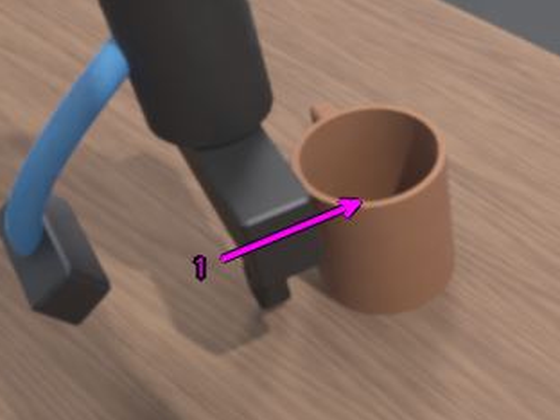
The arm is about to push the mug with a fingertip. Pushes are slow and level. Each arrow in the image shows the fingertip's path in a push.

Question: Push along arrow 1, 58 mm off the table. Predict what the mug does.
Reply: It slides, and turns counterclockwise by about 10° (seen from above).

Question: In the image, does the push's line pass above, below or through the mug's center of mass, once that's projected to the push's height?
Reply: Below it
